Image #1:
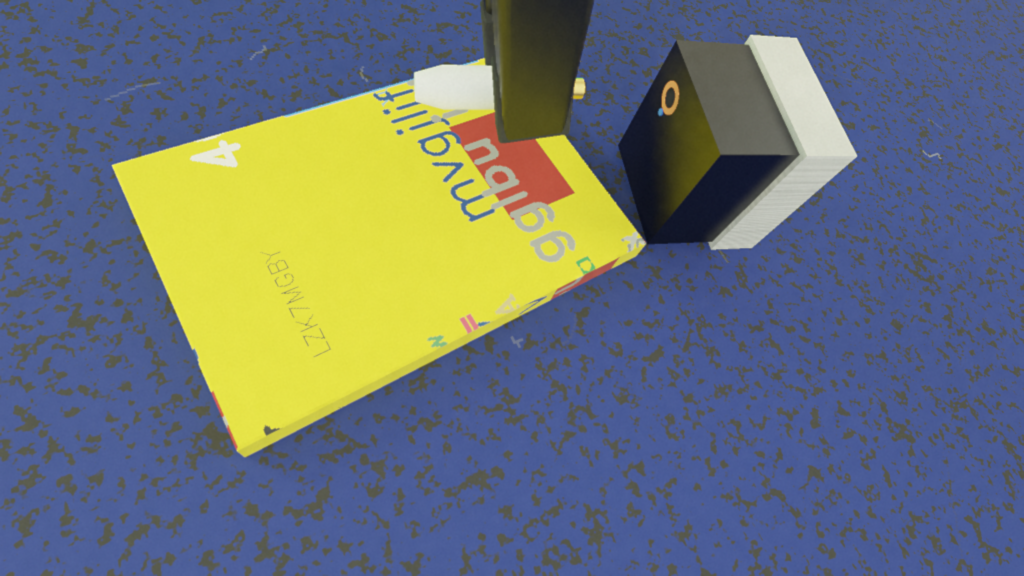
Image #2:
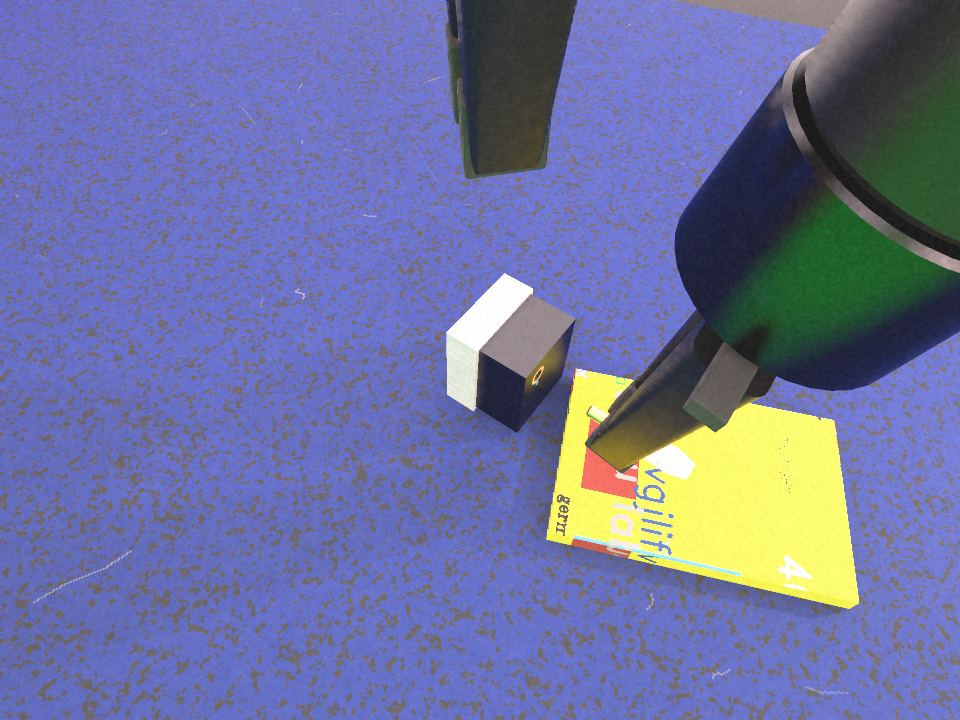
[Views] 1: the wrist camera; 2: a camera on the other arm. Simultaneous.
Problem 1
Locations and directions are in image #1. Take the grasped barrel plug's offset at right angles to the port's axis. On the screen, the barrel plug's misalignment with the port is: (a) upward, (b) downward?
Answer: (a) upward

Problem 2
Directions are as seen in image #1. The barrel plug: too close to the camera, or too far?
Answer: Too far
